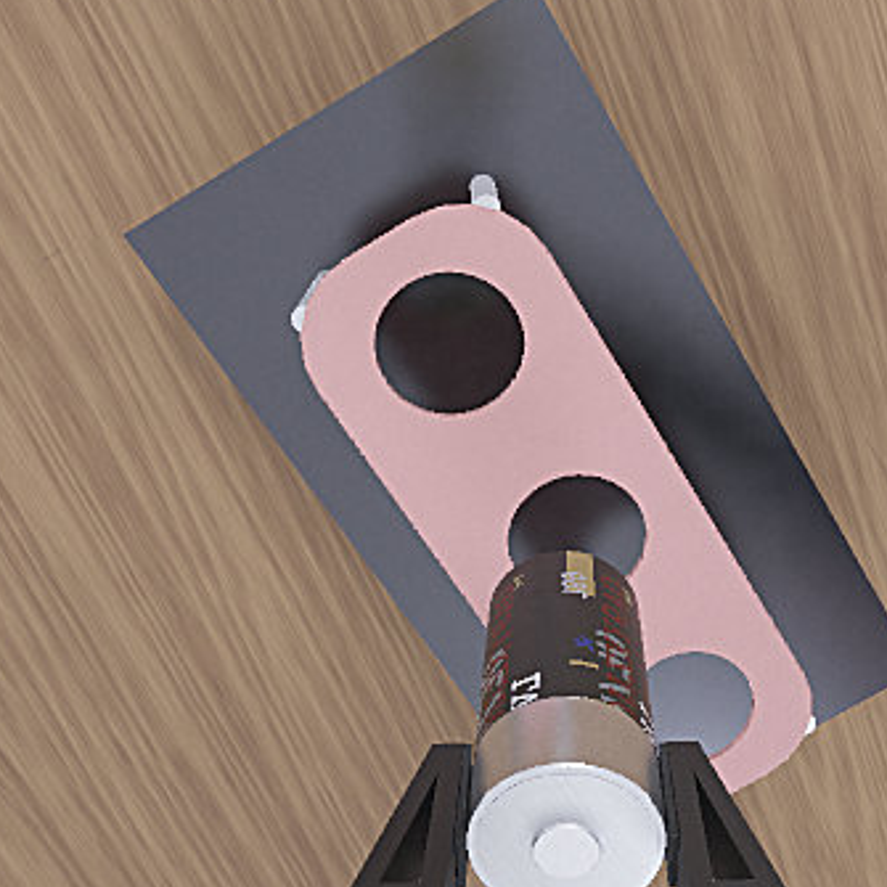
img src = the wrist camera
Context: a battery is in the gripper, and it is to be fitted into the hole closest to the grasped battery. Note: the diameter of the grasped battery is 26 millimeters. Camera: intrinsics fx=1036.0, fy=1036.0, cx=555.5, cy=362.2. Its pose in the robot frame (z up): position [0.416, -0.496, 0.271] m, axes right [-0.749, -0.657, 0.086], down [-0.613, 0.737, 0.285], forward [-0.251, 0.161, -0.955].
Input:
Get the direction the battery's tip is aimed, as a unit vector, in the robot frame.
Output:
[-0.01, -0.12, -0.99]

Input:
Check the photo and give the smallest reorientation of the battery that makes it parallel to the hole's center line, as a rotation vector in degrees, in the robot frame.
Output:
[7, 0, 0]

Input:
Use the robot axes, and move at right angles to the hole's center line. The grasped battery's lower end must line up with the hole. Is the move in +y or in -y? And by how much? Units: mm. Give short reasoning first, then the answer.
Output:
Move right ≈ 5.2 mm, along [-0.62, -0.79, 0.00]
Move away from the camera ≈ -3.5 mm, along [-0.79, 0.62, 0.00]
y: 5.2 × -0.79 + -3.5 × 0.62 = -6.3 mm
Answer: -y, 6.3 mm

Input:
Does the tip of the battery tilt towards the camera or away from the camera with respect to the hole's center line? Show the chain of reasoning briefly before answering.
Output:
Tip at (563, 614)
50 mm back along its center line: (566, 845)
If it were straight, that would be at (600, 817)
The difference has a component of 22.0 px away from the camera
At about 6.42 px/mm, that's 22.0 / 6.42 = 3.4 mm
Its rear end leans asin(3.4 / 50) = 4° that way, so its tip points towards the camera
Answer: towards

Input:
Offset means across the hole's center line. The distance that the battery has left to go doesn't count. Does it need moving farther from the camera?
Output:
No.

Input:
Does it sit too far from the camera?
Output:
Yes.

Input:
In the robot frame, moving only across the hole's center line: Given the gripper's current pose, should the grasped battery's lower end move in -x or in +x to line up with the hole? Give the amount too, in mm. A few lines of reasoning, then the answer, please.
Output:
Move right ≈ 5.2 mm, along [-0.62, -0.79, 0.00]
Move away from the camera ≈ -3.5 mm, along [-0.79, 0.62, 0.00]
x: 5.2 × -0.62 + -3.5 × -0.79 = -0.5 mm
Answer: -x, 0.5 mm

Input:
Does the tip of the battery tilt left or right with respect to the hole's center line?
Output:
right

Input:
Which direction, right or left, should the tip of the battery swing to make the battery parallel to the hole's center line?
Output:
left
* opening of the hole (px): (577, 539)
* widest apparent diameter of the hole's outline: 140 px
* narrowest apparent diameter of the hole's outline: 126 px
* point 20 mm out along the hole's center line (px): (589, 591)
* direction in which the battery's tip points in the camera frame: [0.00, -0.37, 0.93]
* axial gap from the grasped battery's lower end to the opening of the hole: 19.5 mm
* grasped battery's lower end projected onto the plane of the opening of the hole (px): (554, 561)
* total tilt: 7°
